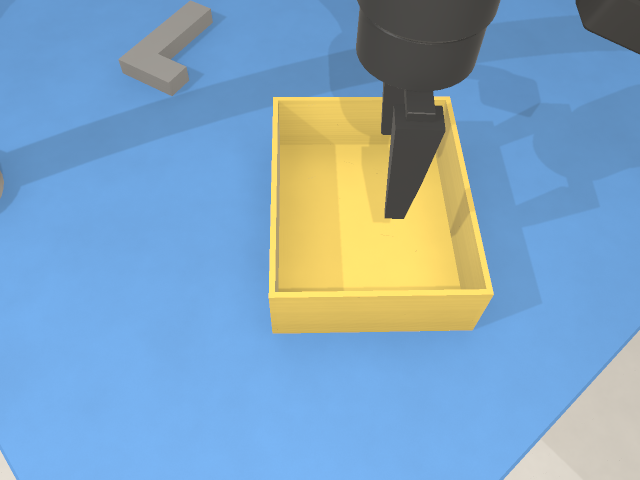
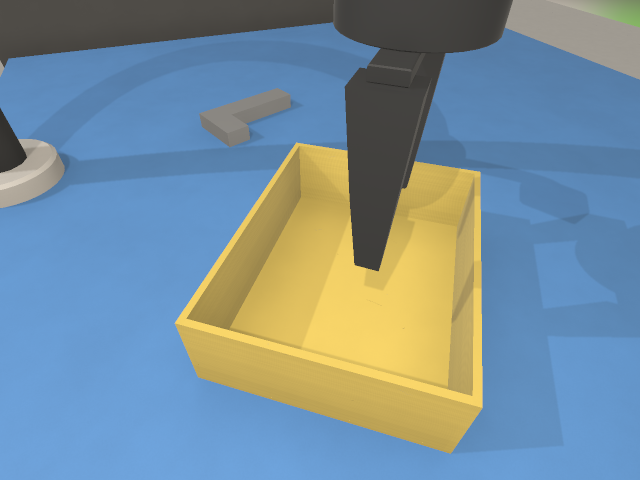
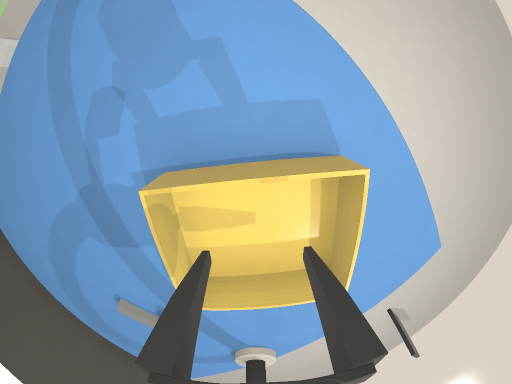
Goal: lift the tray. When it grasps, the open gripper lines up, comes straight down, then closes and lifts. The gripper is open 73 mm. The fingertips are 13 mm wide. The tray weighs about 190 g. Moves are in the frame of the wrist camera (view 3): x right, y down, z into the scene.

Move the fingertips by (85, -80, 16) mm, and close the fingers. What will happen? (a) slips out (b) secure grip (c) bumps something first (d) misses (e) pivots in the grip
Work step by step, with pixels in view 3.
Open fingertips: (313, 157) and (381, 158)
Their height above the table: 23 mm
Way in: a finger hits the tray at (321, 173).
Answer: c

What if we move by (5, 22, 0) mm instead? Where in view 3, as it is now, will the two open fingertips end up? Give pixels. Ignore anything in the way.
(218, 280) and (307, 276)

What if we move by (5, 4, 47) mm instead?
(225, 245) and (297, 242)

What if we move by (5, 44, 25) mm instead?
(224, 290) and (300, 287)

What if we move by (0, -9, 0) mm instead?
(210, 245) and (303, 241)

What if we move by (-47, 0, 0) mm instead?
(157, 251) and (242, 253)

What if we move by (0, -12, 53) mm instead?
(221, 228) and (291, 225)

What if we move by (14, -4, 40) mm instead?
(233, 239) and (307, 235)

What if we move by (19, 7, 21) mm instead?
(237, 256) and (317, 251)
